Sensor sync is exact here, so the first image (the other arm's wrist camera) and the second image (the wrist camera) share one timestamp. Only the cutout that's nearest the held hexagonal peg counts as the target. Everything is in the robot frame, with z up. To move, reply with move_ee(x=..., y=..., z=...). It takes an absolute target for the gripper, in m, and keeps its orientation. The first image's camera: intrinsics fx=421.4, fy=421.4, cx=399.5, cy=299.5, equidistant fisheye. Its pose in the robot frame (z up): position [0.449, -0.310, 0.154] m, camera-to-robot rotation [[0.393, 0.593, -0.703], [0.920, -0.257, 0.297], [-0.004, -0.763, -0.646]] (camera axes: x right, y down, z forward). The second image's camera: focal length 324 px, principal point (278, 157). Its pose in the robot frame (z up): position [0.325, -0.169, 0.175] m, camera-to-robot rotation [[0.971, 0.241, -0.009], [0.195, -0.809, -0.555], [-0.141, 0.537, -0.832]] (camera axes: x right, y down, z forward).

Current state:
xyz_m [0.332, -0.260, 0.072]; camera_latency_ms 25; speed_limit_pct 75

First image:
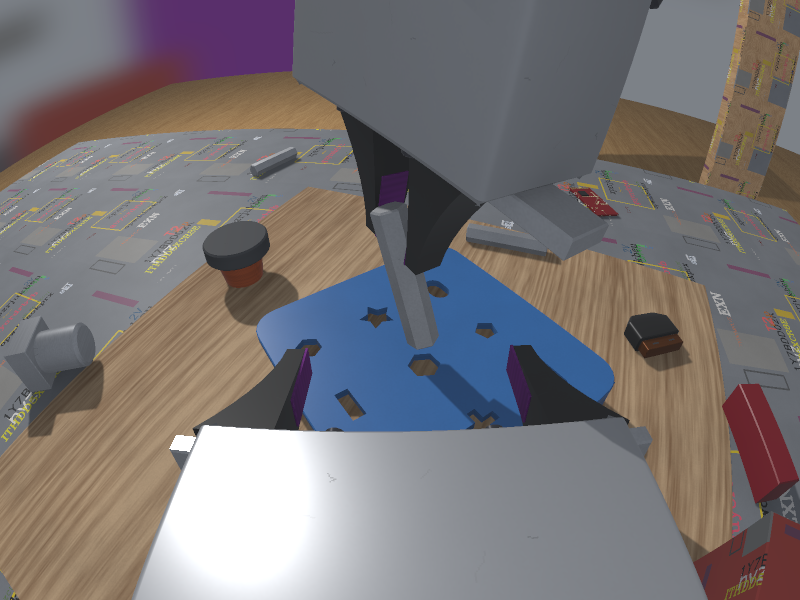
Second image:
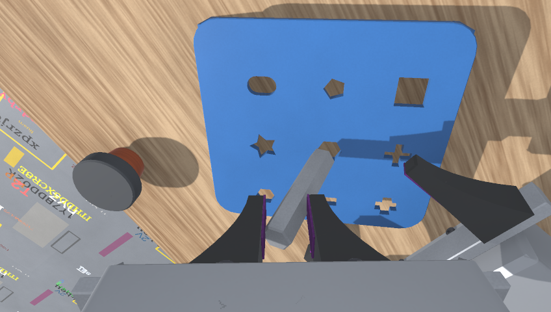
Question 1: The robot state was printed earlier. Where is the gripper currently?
[0.332, -0.260, 0.072]

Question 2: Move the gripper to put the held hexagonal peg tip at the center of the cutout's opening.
move_ee(x=0.336, y=-0.261, z=0.062)
